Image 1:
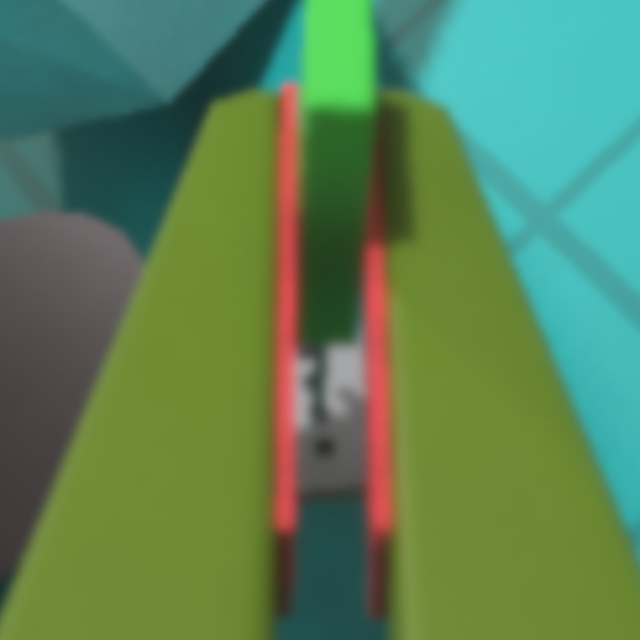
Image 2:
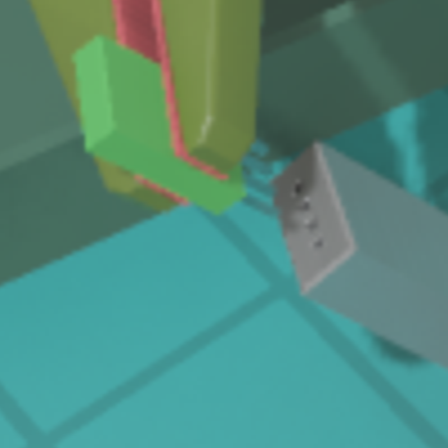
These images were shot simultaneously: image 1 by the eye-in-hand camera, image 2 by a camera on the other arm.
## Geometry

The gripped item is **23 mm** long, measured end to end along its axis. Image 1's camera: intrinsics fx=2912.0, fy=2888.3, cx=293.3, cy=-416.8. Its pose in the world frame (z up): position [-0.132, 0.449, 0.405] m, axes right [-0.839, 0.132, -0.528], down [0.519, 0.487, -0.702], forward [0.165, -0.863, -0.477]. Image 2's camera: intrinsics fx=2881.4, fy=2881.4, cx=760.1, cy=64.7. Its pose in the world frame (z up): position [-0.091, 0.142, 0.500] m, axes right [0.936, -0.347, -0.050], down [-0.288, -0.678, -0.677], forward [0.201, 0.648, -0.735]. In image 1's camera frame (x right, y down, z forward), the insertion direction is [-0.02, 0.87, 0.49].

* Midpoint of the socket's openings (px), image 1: (317, 398)
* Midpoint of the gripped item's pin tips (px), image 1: (317, 356)
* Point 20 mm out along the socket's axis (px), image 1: (327, 132)
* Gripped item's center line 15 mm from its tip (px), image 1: (332, 153)
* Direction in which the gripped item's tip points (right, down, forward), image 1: [-0.05, 0.87, 0.49]
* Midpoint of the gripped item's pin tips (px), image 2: (271, 182)
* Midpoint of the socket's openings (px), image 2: (307, 215)
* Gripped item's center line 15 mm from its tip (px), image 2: (155, 123)
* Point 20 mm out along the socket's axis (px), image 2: (158, 134)
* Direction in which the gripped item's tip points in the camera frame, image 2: [0.58, 0.39, 0.72]
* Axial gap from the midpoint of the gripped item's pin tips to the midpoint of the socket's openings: 0.0049 m
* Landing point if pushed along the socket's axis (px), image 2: (306, 201)
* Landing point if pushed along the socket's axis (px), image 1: (314, 418)
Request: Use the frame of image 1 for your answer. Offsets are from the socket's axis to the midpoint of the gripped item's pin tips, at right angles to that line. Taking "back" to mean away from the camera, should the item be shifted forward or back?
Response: back
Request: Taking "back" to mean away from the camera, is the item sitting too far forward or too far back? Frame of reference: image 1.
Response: too far forward
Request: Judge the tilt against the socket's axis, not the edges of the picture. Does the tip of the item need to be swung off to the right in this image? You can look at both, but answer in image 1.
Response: Yes.
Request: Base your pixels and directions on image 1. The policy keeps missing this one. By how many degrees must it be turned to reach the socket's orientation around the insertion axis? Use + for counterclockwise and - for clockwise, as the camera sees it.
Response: 8°
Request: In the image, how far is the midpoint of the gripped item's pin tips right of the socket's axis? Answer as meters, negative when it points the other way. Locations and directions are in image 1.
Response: -0.0001
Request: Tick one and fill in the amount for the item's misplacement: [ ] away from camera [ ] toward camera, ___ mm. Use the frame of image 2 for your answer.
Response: Away from camera, 1.2 mm
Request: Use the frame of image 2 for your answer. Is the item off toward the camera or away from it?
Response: away
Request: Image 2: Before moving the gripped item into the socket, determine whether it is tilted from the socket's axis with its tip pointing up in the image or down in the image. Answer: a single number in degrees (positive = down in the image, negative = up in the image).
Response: -1
